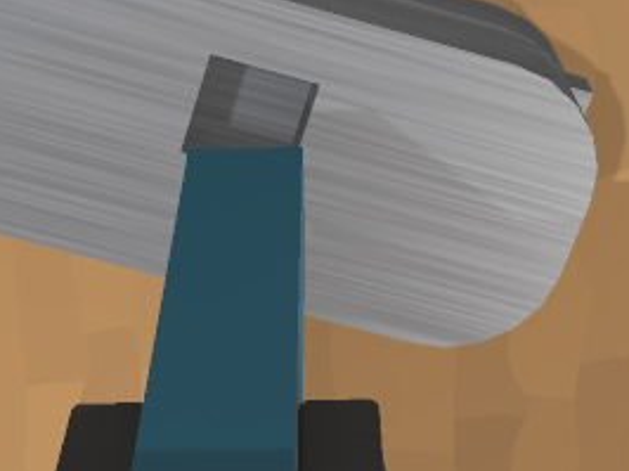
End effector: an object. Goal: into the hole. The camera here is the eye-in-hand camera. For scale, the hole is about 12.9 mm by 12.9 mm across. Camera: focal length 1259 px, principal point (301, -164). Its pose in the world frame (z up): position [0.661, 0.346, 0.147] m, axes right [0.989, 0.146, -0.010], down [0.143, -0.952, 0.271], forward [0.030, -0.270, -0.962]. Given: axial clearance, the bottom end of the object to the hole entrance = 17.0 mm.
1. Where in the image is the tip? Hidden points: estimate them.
(248, 192)

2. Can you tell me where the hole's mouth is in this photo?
(249, 118)

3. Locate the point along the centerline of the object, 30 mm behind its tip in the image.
(226, 420)

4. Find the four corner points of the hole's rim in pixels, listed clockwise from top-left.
(210, 53), (320, 84), (287, 181), (180, 152)

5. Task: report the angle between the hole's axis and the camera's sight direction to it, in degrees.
28.5°

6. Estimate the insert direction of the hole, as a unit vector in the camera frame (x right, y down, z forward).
[0.01, -0.27, 0.96]

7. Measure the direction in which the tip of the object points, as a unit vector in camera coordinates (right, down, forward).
[0.02, -0.33, 0.94]

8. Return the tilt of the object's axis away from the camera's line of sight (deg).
35.1°

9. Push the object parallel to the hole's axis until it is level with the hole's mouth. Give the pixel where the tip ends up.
(255, 111)

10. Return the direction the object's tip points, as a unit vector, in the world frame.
[0.00, 0.06, -1.00]

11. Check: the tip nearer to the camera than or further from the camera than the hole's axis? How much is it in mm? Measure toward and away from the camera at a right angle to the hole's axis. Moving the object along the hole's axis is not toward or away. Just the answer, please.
Nearer, 1 mm

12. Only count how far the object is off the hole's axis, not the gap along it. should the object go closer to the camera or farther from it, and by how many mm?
farther from the camera, 1 mm

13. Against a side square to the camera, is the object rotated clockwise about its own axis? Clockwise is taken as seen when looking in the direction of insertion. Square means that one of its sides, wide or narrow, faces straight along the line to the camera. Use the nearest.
No

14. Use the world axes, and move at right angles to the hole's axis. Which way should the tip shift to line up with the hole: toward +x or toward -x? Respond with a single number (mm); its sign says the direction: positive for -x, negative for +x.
1

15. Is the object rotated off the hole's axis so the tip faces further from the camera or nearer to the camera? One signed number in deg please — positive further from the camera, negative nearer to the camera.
-3.5

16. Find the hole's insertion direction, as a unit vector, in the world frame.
[0.00, 0.00, -1.00]

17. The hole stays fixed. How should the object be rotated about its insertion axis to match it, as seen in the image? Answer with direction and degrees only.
clockwise 18.2 degrees

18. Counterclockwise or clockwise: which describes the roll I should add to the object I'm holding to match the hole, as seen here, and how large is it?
Clockwise, 18.2°.
